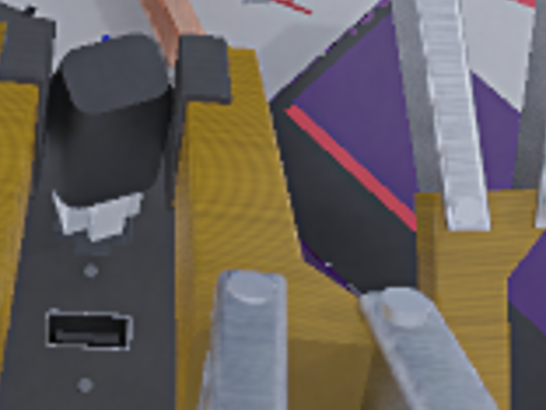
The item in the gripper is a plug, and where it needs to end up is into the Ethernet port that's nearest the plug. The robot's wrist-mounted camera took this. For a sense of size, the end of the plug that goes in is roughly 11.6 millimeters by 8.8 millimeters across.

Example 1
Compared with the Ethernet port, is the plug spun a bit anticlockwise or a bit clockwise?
anticlockwise

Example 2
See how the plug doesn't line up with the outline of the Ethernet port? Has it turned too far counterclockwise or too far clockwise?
counterclockwise

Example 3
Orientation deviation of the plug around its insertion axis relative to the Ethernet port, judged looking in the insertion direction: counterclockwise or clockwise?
counterclockwise
